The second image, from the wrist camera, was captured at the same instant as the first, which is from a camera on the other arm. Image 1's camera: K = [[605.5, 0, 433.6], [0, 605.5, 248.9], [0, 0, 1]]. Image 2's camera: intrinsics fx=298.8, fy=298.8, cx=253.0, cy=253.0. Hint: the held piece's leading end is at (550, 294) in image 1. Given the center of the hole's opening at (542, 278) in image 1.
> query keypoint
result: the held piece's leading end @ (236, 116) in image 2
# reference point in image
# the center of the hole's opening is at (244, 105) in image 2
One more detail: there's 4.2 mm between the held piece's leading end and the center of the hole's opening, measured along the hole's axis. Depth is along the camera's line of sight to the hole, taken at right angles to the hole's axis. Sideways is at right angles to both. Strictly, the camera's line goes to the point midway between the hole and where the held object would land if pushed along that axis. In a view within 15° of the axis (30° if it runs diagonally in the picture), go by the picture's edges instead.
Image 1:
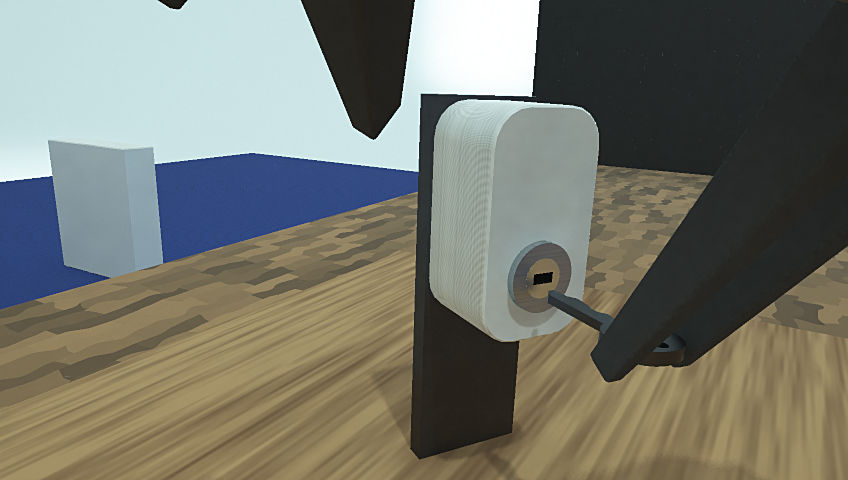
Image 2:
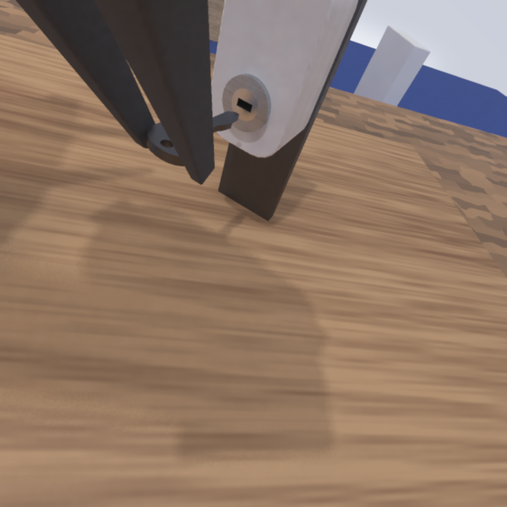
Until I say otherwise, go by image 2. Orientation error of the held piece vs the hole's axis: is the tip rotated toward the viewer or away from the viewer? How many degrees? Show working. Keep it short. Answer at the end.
If it were straight, the held piece would be seen about 35° from end-on
It's seen about 36° from end-on
Its back end leans 36 - 35 = 1° away from the viewer, so its tip points toward the viewer
So: toward, 1°
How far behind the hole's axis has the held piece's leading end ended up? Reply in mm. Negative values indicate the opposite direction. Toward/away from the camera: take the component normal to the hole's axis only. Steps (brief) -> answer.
Image 2: tip at (236, 116), hole at (244, 105)
Image 1: tip at (550, 294), hole at (542, 278)
Let g be the gap along the axis, d the offset away from image 2's camera, and s the offset downward in image 2
s ≈ 2.3 mm
In image 2 it looks 4.4 mm out along the axis: 0.54 g + 0.84 d - 0.01 s = 4.4
In image 1 it looks 3.8 mm out along the axis: 0.68 g - 0.22 d + 0.7 s = 3.8
Solving: g = 4.1 mm, d = 2.6 mm
So: 2.6
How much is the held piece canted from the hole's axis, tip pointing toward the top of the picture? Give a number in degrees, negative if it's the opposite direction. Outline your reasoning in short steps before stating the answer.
Tip at (236, 116)
30 mm back along its center line: (188, 138)
If it were straight, that would be at (190, 140)
The difference has a component of 2.7 px toward the top of the picture
At about 3.27 px/mm, that's 2.7 / 3.27 = 0.8 mm
Its back end leans asin(0.8 / 30) = 2° that way, so its tip points toward the bottom of the picture
So: -2
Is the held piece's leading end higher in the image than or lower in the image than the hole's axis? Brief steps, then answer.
Tip at (236, 116), hole at (244, 105)
Gap along the axis ≈ 4.2 mm
Pushed straight in, it lands at (241, 113)
Its miss has a component of 6.1 px toward the bottom of the picture
Scale that way ≈ 2.71 px/mm
Offset = 6.1 / 2.71 = 2.3 mm
So: lower
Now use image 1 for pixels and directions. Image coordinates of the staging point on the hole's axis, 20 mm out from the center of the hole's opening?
(591, 300)
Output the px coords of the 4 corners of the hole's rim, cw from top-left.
(533, 274), (552, 271), (551, 282), (533, 285)
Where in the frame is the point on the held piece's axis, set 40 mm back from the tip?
(657, 351)
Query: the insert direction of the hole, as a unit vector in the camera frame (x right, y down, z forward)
[-0.47, -0.25, 0.84]
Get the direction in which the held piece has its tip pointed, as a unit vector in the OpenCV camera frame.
[-0.44, -0.26, 0.86]
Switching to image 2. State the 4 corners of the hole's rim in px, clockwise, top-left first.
(238, 97), (252, 105), (250, 113), (236, 105)
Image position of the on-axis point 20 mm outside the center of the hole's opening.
(216, 118)
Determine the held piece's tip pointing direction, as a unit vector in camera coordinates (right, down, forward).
[0.50, -0.55, 0.66]
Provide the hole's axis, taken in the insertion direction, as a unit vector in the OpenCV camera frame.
[0.47, -0.57, 0.67]
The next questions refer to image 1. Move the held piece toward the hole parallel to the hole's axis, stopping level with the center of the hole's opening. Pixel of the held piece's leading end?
(541, 289)
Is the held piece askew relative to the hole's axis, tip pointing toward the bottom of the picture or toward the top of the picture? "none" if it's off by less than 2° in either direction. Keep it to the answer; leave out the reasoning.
none
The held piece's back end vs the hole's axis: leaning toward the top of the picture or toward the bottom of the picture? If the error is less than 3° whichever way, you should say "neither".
neither
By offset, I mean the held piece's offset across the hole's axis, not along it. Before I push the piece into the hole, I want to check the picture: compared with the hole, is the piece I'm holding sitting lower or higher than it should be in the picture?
lower
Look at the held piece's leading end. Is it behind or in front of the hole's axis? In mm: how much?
behind, 1.4 mm
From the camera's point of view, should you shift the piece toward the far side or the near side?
The near side
